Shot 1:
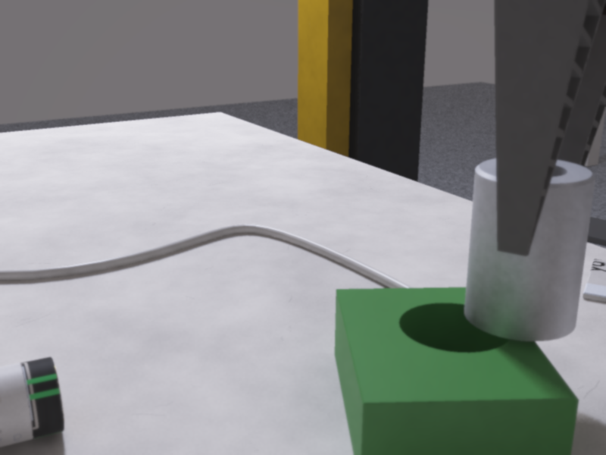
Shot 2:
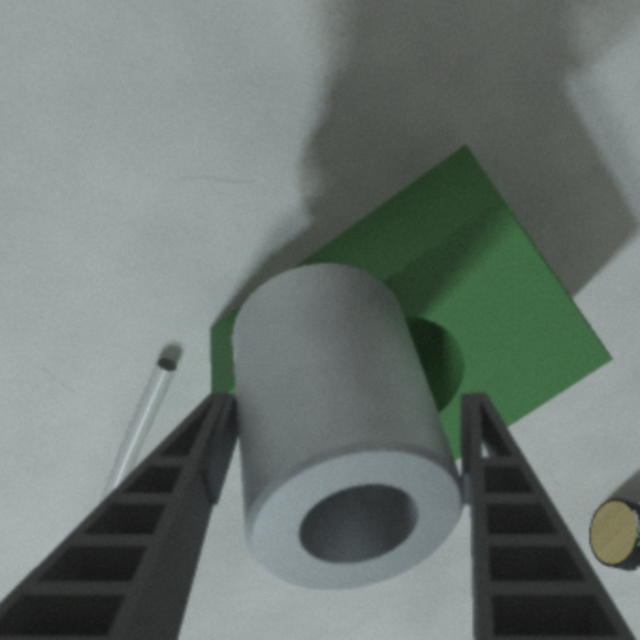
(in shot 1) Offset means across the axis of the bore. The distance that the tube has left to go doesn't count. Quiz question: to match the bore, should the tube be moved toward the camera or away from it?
Toward it
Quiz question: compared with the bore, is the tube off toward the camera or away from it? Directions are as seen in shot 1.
Away from it
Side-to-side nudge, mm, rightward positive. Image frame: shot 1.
-22 mm
